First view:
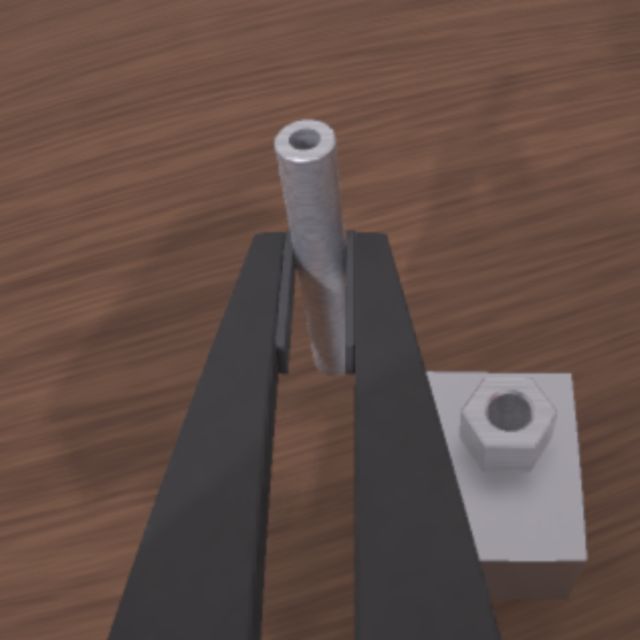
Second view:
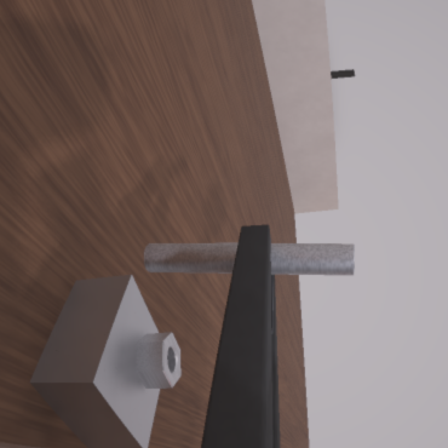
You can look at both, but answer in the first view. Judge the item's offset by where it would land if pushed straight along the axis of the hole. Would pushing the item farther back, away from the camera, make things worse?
Yes
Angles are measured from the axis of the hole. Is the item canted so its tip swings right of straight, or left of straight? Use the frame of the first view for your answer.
Left
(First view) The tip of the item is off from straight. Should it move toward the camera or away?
toward
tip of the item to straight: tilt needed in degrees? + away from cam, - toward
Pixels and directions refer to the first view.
-7°
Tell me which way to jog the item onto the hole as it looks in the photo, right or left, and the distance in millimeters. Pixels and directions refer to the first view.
Right, 34.9 millimeters
